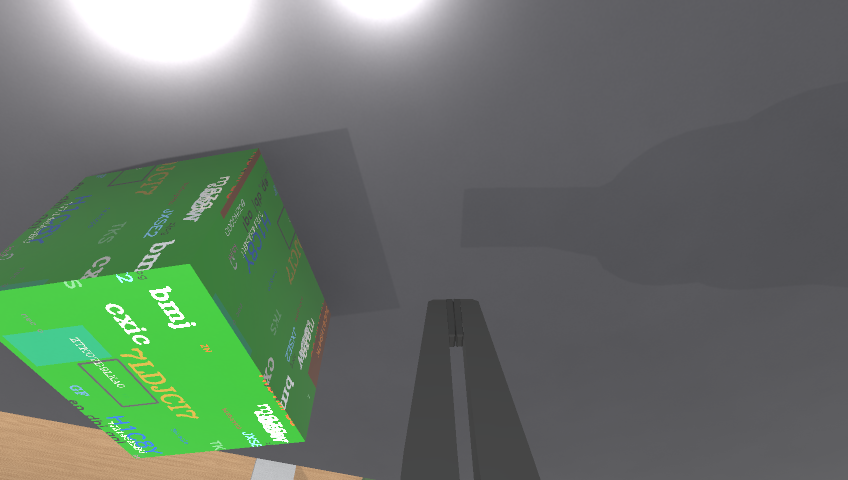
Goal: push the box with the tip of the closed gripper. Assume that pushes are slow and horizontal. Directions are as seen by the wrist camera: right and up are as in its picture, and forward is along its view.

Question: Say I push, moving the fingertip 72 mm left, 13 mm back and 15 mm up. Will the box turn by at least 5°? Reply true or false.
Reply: true

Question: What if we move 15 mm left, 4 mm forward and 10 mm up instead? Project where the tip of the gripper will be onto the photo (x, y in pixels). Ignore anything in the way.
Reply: [405, 271]

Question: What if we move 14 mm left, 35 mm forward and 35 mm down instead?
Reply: [410, 378]

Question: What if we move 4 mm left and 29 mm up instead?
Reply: [441, 213]
